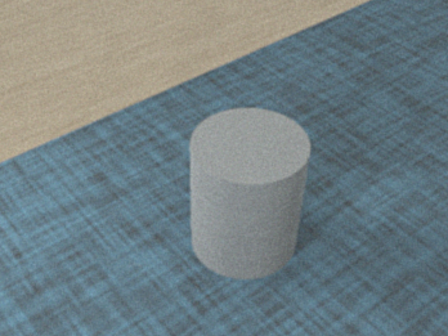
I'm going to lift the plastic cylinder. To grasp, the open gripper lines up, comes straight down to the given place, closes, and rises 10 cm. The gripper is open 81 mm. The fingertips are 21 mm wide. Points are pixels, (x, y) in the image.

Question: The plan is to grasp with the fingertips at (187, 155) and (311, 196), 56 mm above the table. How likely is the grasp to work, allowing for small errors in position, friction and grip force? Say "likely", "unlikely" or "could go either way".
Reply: likely
